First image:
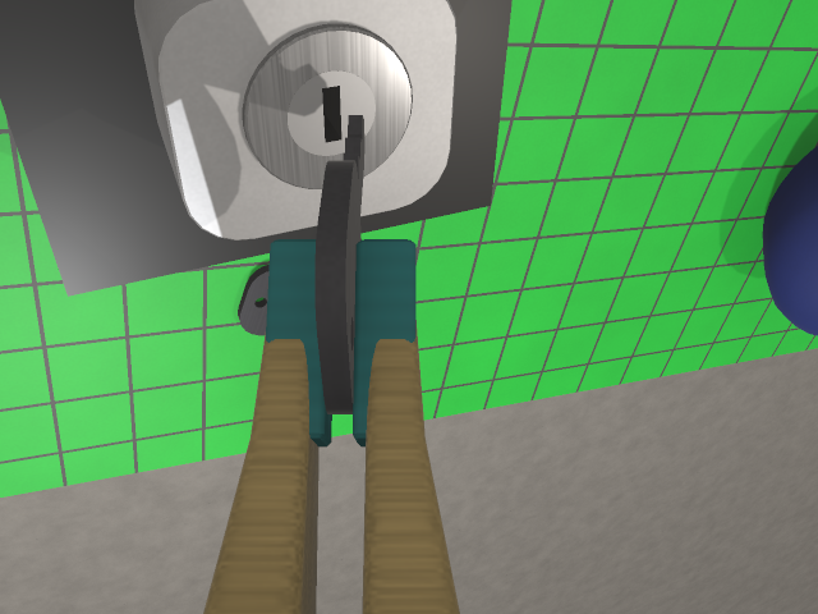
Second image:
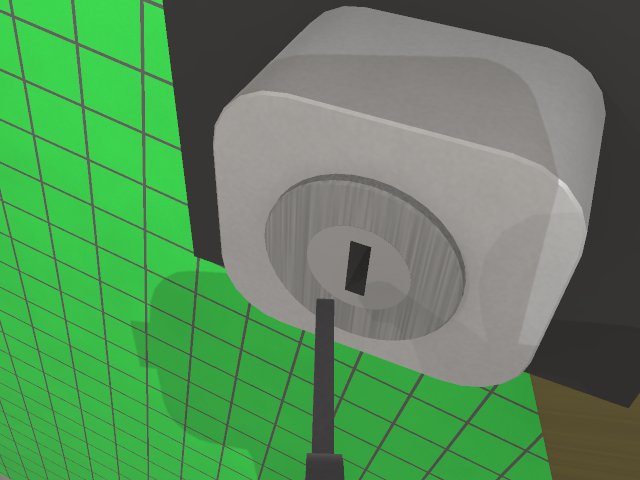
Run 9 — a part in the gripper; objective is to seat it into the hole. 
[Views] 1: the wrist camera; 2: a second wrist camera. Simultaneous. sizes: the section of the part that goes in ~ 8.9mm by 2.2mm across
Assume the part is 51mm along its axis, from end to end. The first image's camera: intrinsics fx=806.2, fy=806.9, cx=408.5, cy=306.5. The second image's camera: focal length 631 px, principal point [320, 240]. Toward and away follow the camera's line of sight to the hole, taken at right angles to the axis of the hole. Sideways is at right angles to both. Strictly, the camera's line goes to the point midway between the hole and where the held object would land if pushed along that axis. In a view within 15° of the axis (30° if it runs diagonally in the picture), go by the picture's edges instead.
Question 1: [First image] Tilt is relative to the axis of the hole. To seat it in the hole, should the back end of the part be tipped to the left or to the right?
right
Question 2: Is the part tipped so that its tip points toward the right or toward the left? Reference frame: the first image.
Its tip points toward the right.
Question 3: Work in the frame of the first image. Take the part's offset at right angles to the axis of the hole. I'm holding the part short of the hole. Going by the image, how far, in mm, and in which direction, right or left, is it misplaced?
2.2 mm, right
